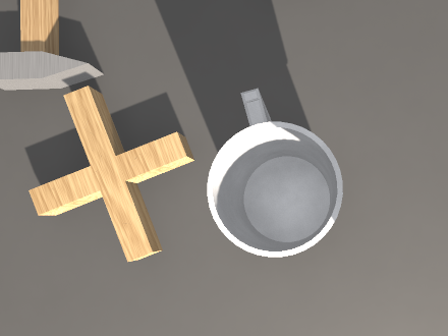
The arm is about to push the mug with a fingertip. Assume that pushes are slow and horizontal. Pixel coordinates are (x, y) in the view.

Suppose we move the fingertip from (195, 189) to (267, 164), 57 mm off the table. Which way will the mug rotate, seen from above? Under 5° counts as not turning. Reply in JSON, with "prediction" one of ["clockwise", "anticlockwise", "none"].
{"prediction": "clockwise"}

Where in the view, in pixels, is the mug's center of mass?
(281, 188)
